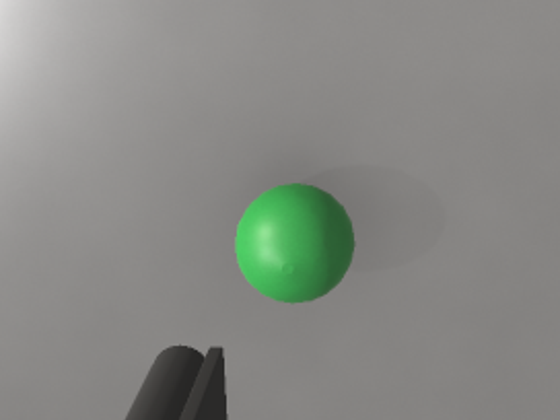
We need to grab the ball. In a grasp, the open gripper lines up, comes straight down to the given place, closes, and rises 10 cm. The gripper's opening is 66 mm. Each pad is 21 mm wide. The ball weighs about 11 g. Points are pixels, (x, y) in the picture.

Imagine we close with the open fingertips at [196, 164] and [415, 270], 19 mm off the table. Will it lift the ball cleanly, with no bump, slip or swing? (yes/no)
yes
